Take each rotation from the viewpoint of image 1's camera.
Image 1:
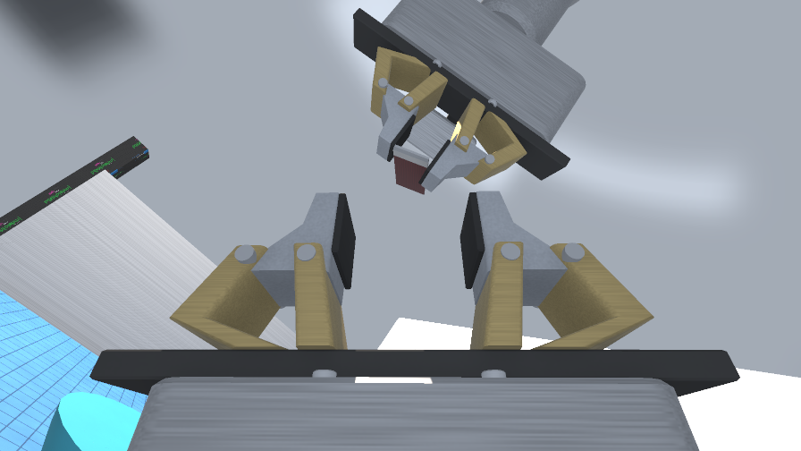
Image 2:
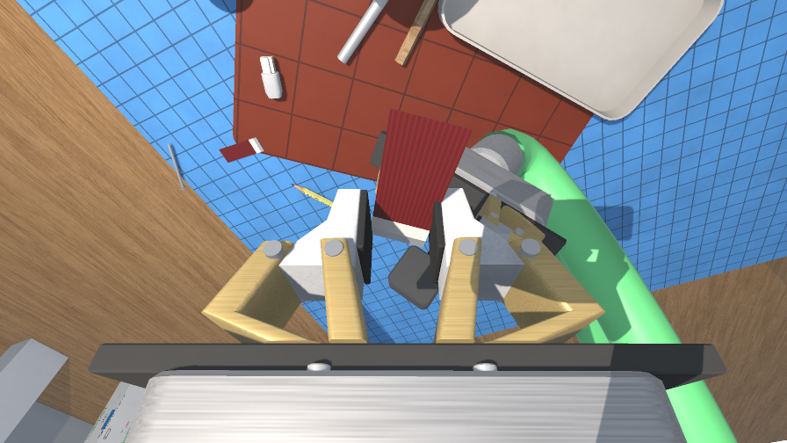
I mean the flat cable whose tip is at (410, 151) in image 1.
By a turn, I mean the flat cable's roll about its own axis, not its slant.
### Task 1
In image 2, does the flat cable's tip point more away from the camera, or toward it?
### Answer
away
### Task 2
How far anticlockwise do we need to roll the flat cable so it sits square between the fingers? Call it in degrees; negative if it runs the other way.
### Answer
-12
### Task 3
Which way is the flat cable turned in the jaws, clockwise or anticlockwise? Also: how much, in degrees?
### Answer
anticlockwise, 12°
